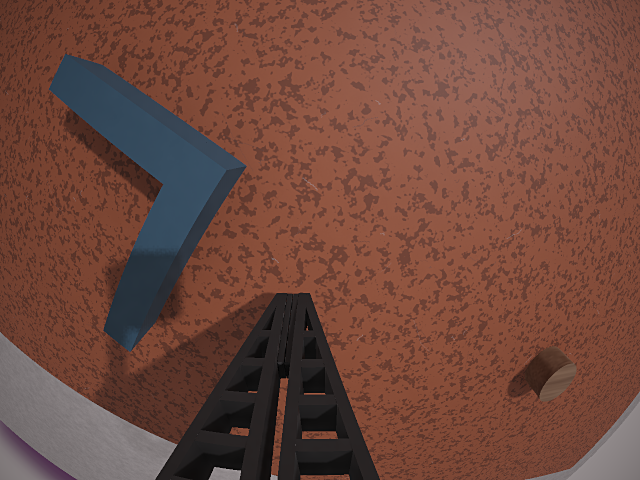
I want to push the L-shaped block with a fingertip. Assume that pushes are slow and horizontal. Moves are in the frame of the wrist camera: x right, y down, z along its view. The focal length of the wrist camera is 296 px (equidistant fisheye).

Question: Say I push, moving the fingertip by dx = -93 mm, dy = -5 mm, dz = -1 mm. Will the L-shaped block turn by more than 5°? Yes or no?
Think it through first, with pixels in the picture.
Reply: The push goes from [293, 300] to [111, 281].
In the picture, it goes mostly left.
The center of mass is at [142, 191].
The push's line passes below the center of mass.
Pushing left, below the center of mass, turns it clockwise.
Answer: Yes

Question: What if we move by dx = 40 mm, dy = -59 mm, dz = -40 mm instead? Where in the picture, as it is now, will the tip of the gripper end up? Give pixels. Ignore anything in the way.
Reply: [413, 131]

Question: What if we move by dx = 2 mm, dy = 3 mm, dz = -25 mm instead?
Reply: [294, 325]
